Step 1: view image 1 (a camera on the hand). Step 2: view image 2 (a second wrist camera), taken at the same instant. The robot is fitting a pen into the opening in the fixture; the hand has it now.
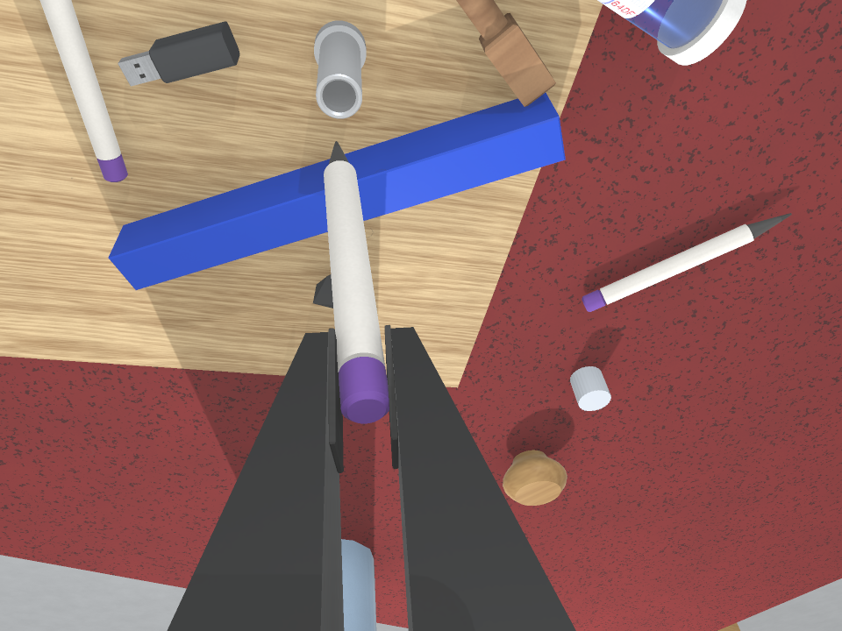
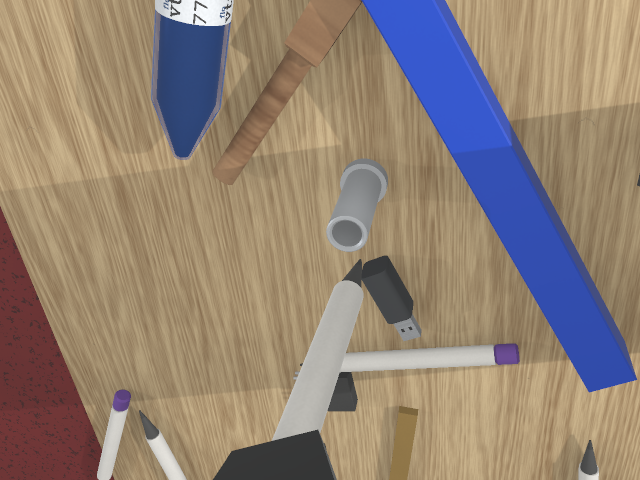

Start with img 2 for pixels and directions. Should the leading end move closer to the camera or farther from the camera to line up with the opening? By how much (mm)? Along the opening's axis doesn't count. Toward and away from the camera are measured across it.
2 mm farther

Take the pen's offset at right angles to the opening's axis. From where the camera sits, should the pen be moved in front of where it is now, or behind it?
behind

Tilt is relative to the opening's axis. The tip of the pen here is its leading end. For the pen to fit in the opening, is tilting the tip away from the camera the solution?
No

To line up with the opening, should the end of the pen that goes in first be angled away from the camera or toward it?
toward

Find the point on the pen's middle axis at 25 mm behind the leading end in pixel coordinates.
(343, 306)

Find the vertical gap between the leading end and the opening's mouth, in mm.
15

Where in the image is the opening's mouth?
(346, 234)

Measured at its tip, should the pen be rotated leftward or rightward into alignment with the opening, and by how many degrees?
Leftward, 2°

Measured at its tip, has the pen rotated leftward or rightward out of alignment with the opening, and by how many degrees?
Rightward, 2°

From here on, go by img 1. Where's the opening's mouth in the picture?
(339, 97)

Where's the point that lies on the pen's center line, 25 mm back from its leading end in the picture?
(341, 187)

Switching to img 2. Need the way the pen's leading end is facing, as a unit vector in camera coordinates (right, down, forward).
[0.24, -0.47, 0.85]

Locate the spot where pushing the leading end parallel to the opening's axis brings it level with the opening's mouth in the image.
(367, 234)

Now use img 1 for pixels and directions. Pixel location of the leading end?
(336, 142)

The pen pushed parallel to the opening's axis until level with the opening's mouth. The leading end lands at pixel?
(337, 119)

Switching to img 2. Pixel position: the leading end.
(360, 260)

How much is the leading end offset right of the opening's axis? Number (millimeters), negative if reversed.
7

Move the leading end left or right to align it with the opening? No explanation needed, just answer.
left

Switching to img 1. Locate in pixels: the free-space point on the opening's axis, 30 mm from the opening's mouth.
(338, 145)

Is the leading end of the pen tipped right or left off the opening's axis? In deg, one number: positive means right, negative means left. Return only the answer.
-4

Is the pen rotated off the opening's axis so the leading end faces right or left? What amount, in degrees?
4° left
